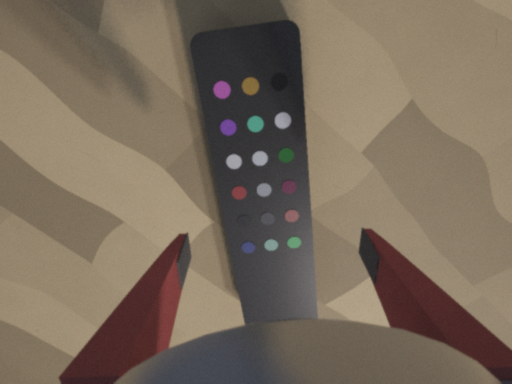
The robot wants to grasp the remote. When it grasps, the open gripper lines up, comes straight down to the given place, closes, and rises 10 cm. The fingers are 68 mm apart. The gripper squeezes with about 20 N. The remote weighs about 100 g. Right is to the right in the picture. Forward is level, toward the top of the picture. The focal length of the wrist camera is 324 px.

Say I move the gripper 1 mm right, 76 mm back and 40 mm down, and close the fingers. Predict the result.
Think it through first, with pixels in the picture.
Open fingertips: (213, 310) and (324, 307)
Their height above the table: 10 mm
Way in: clear.
The fingers overlap it by 7 mm from their tips.
Width at the pads: 43 mm
Once gripped, the pads press on it head-on.
Weight: about 100 g
Center of mass: (266, 203), 73 mm horizontally from the middle of where it's gripped
The pads can hold that.
Answer: It's held firmly, and lifts cleanly.
